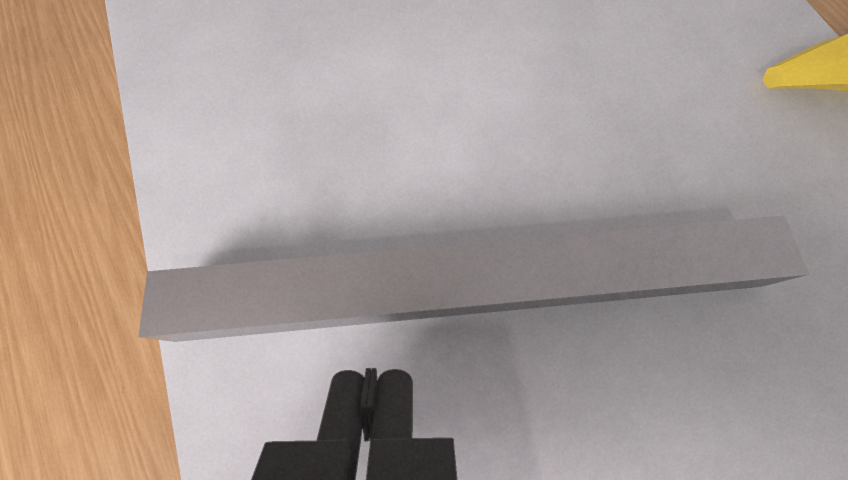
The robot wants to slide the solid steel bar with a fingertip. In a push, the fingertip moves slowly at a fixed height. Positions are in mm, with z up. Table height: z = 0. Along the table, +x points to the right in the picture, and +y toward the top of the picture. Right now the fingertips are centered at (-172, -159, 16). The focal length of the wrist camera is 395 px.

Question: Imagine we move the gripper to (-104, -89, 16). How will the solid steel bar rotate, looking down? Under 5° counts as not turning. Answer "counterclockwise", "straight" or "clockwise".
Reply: straight
